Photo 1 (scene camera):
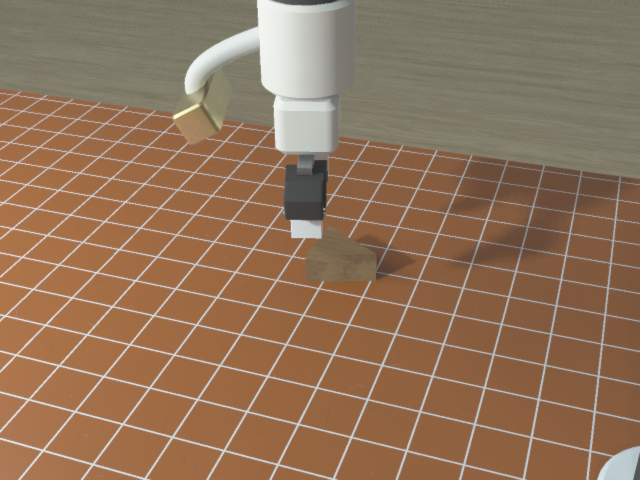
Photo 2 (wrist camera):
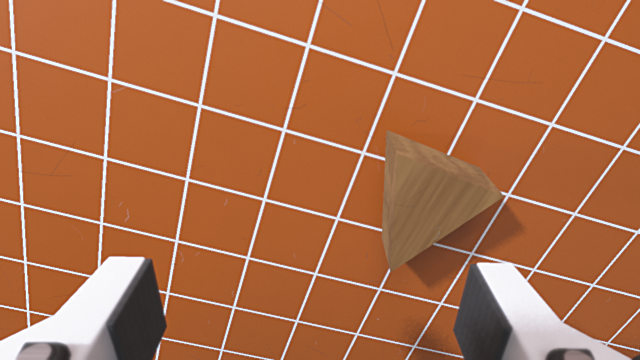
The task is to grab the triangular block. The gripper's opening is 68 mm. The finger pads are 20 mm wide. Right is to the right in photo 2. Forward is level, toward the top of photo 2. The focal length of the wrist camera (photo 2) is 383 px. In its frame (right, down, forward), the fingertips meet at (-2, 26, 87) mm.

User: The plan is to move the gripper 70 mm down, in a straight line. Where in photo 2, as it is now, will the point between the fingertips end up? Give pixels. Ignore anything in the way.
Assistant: (314, 164)

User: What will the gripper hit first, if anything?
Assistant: The triangular block

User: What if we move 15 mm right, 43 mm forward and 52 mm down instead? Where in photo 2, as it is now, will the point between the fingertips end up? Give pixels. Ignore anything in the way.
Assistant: (362, 58)

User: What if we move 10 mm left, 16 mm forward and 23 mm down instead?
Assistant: (273, 185)

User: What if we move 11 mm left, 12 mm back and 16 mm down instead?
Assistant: (274, 286)

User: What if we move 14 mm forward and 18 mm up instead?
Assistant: (309, 311)
